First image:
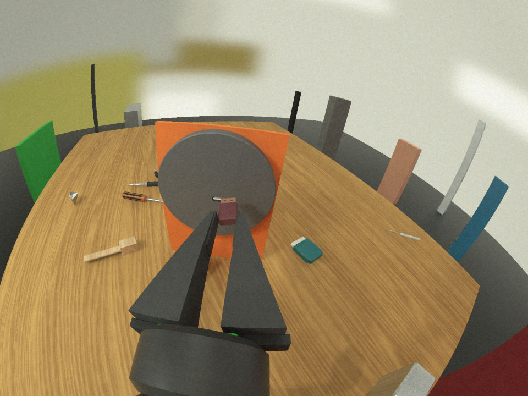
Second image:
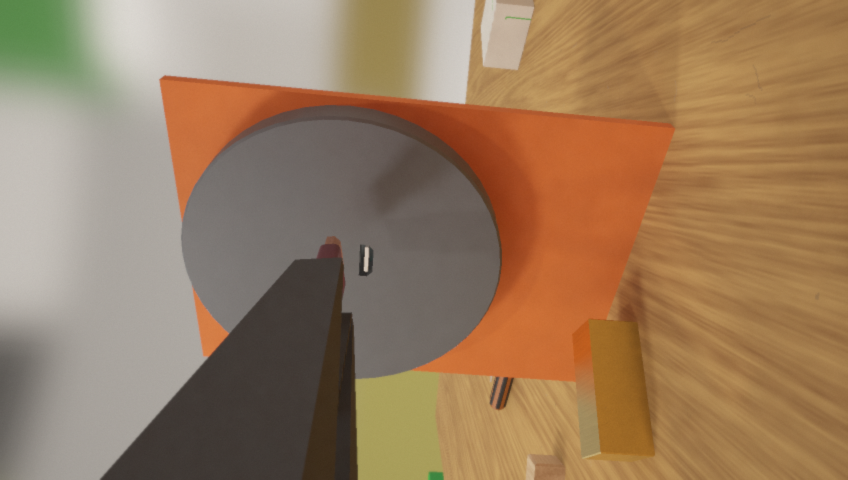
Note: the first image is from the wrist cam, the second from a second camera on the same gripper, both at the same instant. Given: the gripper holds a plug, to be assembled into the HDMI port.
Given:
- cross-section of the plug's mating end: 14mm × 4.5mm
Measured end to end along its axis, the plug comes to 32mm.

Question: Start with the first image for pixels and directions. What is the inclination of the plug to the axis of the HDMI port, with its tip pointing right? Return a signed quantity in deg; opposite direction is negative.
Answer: -6

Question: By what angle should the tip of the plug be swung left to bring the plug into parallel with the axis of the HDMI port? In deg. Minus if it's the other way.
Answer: -6

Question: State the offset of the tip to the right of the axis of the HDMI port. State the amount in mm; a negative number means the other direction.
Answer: +9

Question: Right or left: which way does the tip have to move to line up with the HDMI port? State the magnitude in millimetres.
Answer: Left, 9 mm

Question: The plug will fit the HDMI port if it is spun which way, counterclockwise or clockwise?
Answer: clockwise

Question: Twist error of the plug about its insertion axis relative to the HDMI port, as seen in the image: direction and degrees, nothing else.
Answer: counterclockwise 9°

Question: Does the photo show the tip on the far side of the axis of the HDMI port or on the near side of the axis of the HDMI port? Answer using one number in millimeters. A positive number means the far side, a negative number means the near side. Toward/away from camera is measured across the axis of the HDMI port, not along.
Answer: -12

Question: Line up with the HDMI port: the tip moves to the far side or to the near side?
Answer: Far side
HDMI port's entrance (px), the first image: (218, 199)
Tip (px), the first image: (228, 199)
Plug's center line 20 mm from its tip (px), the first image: (228, 213)
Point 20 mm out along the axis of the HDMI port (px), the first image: (215, 211)
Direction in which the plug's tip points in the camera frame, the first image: [-0.12, -0.58, 0.81]
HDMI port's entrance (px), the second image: (366, 260)
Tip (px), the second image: (336, 253)
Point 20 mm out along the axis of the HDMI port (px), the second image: (361, 293)
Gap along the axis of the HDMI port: 12 mm
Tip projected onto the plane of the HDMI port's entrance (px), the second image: (340, 234)
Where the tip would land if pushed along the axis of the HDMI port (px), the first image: (229, 192)

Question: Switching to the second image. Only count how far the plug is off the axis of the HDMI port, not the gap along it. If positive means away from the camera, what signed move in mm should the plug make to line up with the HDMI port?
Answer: +10 mm
